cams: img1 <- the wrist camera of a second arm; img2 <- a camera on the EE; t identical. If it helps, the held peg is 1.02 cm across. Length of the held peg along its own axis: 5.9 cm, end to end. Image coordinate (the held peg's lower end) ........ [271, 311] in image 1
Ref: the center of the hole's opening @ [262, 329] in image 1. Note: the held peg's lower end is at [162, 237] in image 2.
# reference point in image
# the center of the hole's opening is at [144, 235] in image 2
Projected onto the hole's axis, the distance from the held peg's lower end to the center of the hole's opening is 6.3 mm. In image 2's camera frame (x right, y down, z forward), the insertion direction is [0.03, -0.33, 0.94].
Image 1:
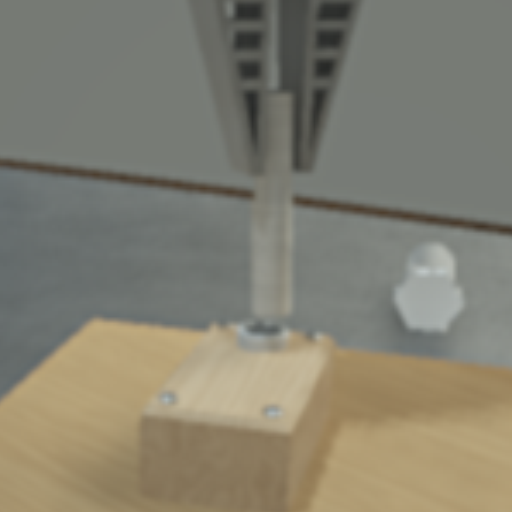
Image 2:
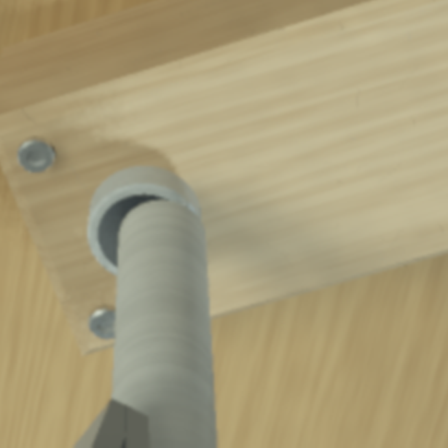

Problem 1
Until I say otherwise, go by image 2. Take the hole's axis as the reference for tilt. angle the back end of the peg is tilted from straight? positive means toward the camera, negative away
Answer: -2°

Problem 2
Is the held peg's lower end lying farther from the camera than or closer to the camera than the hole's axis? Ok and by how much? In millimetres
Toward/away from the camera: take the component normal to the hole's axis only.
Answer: 3.7 mm closer

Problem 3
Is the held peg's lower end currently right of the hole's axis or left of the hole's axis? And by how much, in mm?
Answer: 2.2 mm right

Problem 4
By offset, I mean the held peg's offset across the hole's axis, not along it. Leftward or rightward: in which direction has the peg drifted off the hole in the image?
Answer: Rightward
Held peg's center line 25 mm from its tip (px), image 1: [272, 220]
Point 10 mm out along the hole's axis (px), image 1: [264, 294]
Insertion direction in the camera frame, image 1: [-0.07, 0.95, 0.29]
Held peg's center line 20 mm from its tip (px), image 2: [163, 348]
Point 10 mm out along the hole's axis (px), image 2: [142, 282]
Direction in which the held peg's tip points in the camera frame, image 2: [0.01, -0.36, 0.93]
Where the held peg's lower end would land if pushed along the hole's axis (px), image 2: [162, 209]
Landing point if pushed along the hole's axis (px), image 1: [270, 333]
